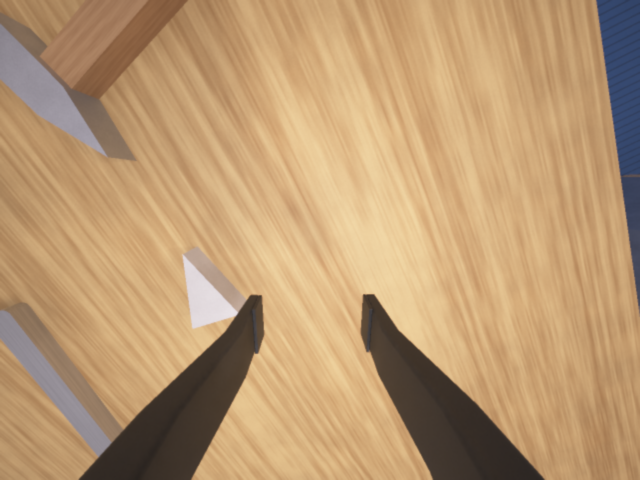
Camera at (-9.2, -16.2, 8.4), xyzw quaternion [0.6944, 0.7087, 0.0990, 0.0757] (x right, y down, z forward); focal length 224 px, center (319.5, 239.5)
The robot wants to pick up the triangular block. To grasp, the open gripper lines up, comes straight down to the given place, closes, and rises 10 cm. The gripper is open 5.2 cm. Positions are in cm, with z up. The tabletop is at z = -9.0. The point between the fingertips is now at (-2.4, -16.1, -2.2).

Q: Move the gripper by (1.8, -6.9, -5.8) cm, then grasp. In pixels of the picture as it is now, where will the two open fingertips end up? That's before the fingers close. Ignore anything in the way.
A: (191, 293) and (258, 292)

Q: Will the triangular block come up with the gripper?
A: Yes.
